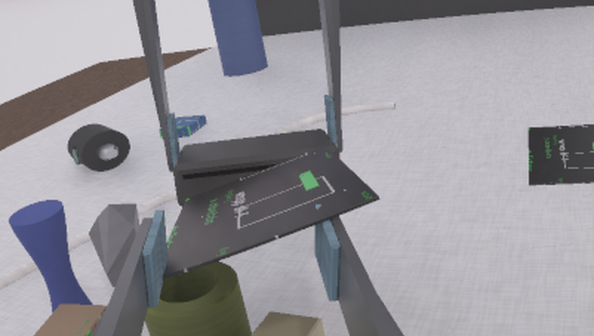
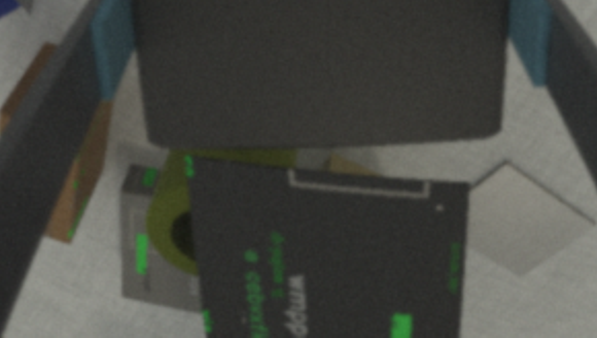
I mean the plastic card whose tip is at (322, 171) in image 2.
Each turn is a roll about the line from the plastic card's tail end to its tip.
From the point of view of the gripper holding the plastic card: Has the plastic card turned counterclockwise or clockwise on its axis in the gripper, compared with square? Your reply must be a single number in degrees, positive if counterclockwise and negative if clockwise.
19
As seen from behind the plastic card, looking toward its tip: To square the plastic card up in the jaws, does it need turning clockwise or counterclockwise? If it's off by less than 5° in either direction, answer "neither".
clockwise
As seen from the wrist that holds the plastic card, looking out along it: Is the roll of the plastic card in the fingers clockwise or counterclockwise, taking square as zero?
counterclockwise
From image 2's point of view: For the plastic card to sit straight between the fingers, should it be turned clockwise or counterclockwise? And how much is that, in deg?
19° counterclockwise
